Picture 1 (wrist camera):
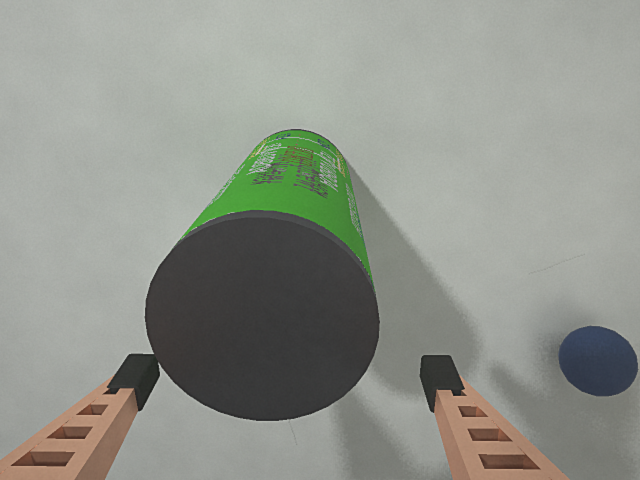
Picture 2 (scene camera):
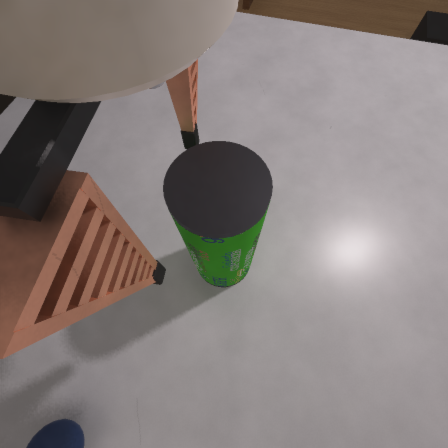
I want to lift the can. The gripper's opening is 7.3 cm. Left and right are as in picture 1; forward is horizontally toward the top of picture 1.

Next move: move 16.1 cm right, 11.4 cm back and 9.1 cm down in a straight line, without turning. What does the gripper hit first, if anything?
Nothing
